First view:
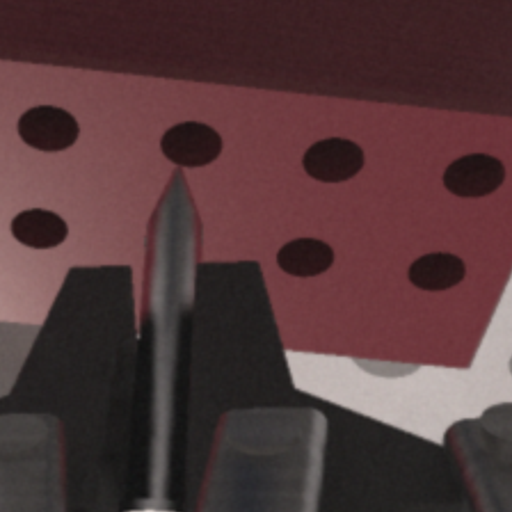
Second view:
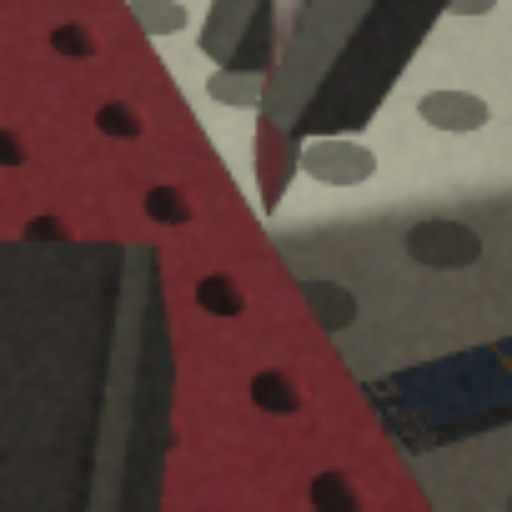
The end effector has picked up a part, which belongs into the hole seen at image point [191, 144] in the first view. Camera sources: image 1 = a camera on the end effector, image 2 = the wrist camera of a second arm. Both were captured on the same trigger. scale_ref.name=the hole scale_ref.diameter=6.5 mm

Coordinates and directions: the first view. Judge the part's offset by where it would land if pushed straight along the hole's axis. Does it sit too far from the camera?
No.

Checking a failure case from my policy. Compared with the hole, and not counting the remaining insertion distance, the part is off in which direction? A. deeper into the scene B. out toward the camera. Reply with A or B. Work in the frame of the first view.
B

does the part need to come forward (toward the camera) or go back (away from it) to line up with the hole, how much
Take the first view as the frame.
back, 6 mm

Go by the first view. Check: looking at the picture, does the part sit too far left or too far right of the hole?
Too far left

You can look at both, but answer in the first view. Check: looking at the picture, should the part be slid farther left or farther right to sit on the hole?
Farther right

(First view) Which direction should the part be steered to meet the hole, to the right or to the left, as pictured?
It should be steered to the right.
